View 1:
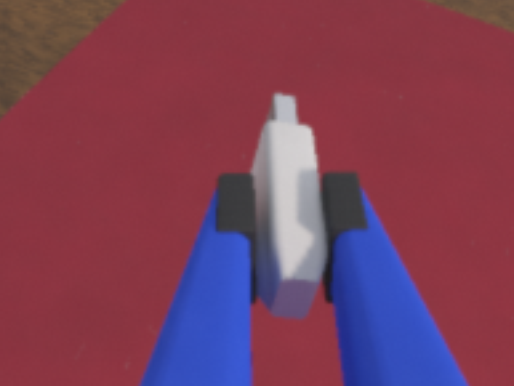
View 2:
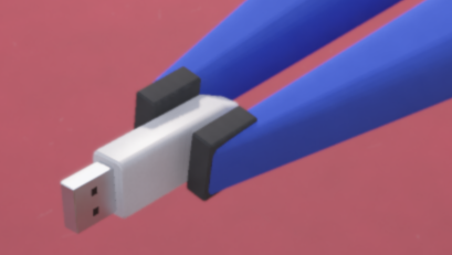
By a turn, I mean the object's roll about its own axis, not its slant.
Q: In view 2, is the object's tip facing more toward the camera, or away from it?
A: toward
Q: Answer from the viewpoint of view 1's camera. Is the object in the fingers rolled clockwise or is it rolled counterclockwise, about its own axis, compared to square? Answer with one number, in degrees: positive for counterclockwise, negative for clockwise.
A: -12
